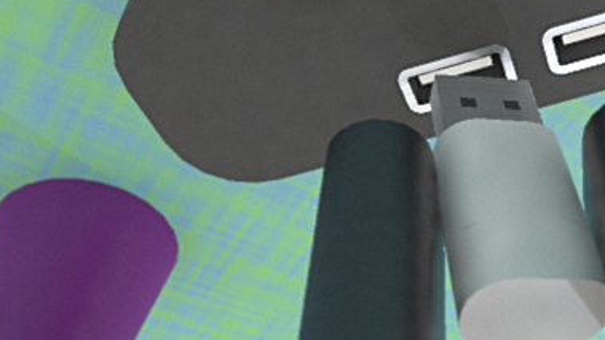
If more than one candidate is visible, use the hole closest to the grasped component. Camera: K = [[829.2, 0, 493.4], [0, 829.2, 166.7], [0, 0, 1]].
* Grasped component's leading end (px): (479, 90)
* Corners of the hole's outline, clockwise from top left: (405, 77), (499, 51), (508, 81), (418, 106)
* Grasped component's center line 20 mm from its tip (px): (507, 201)
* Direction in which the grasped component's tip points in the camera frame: [-0.17, -0.66, 0.74]
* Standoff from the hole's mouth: 5.1 mm
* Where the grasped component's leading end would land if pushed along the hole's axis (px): (475, 67)
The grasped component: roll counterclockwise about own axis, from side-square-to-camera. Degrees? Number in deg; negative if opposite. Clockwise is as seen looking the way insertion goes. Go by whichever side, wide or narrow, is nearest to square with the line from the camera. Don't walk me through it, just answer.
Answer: -23
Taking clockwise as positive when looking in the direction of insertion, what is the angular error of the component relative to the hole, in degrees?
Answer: 27°
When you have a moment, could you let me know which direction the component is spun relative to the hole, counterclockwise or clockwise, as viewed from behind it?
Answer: Clockwise
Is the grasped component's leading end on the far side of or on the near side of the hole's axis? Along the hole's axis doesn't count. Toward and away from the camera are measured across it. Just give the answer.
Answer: Near side
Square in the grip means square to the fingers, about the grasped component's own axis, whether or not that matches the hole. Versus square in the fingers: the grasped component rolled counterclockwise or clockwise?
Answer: Clockwise
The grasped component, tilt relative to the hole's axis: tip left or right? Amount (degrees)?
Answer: 4 deg left
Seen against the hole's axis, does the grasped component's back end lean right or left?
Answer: Right
